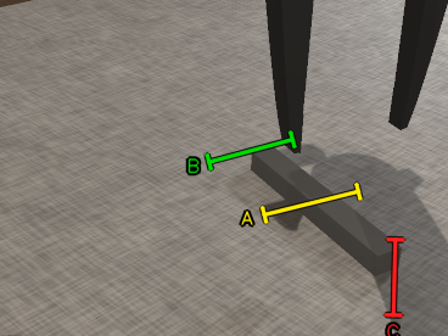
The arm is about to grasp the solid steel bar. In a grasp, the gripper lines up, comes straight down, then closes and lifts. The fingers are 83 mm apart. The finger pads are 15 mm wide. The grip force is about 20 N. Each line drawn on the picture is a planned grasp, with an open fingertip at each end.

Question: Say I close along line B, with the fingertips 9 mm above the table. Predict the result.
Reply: The fingers miss it, and close on air.
